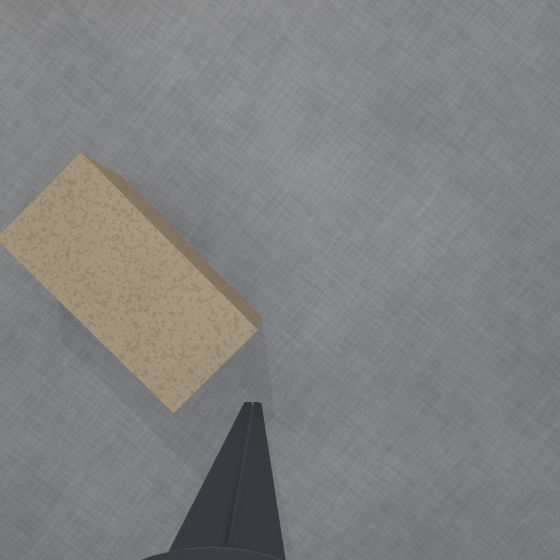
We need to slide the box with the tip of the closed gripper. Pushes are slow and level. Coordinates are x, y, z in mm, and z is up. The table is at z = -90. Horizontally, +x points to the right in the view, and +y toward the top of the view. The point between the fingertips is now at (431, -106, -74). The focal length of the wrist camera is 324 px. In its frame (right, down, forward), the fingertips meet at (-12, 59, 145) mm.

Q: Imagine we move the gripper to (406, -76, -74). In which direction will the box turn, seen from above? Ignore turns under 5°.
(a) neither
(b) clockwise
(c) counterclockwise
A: a
